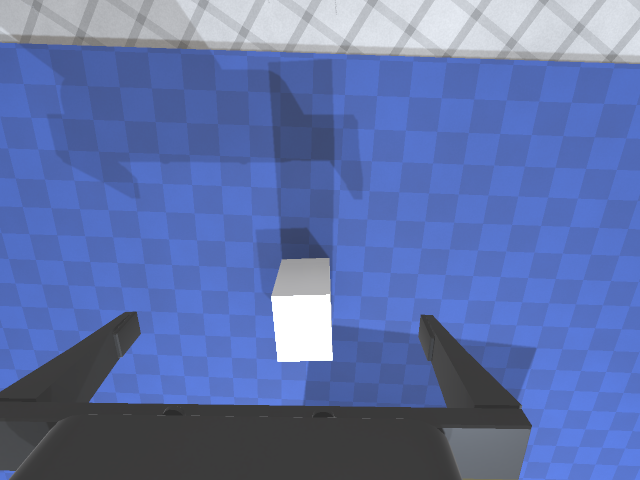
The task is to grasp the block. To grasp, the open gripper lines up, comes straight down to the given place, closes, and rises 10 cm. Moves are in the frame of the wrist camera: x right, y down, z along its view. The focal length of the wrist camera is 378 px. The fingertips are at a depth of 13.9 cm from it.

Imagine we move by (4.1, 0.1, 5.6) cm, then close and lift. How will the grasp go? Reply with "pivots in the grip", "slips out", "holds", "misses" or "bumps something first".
holds

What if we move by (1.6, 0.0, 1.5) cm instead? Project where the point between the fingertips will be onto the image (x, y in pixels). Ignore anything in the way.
(321, 315)

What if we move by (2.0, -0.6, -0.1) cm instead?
(332, 306)

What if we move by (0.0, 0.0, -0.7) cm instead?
(274, 328)

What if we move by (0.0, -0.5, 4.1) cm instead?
(287, 293)

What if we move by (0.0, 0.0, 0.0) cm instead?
(278, 323)

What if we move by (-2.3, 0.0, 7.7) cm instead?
(252, 294)
